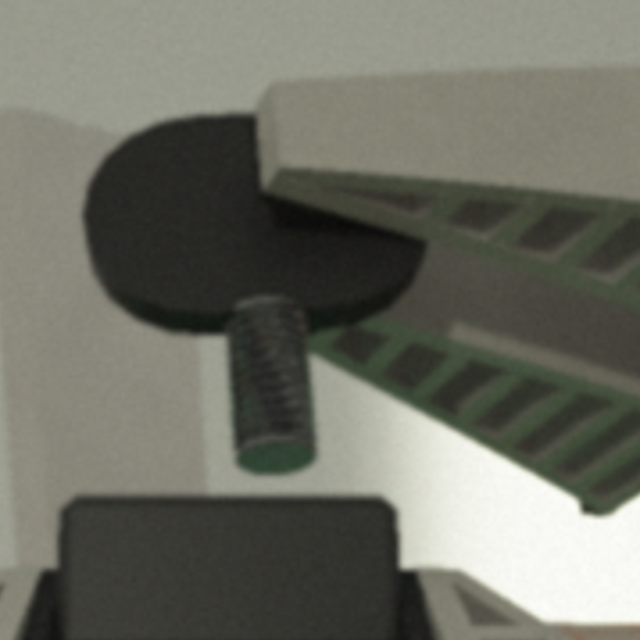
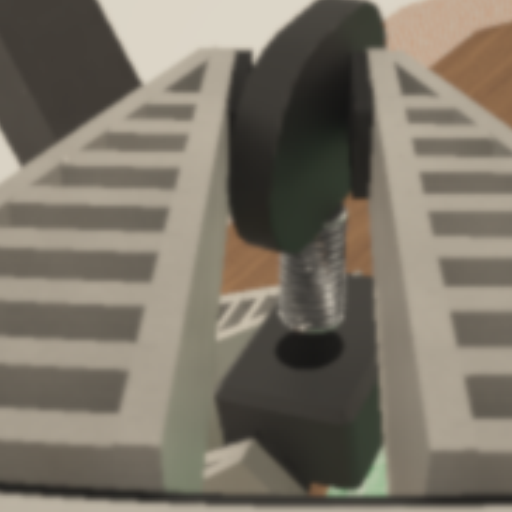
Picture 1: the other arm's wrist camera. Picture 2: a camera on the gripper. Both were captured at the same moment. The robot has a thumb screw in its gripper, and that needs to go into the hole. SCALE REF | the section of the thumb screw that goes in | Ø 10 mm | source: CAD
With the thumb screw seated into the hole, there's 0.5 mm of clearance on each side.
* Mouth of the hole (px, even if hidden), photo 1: (266, 521)
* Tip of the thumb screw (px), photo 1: (276, 459)
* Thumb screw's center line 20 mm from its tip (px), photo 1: (264, 310)
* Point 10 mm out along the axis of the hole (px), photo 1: (265, 437)
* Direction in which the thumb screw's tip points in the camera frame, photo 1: [0.06, 0.95, -0.31]
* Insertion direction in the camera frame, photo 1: [0.00, 0.98, -0.20]
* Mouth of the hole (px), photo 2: (309, 347)
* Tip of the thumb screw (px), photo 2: (311, 314)
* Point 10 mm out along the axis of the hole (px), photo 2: (302, 297)
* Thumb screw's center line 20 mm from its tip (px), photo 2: (314, 202)
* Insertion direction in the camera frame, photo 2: [0.10, 0.89, 0.44]
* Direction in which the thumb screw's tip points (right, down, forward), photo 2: [-0.02, 0.90, 0.43]
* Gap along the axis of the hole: 8 mm
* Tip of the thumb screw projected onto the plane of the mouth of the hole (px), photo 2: (316, 354)
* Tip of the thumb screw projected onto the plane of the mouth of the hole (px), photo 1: (276, 525)

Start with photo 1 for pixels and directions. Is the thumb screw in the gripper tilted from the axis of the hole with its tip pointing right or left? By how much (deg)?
3 deg right

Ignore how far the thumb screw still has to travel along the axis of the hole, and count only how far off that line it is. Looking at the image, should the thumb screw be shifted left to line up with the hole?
Yes

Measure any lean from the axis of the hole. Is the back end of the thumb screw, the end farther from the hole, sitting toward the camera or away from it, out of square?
Away from it

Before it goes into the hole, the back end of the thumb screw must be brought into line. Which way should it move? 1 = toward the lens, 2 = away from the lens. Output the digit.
1

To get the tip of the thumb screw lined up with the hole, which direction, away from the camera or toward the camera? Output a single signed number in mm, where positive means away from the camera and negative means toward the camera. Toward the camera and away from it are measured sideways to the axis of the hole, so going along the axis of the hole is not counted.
-2

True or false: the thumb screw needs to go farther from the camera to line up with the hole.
False
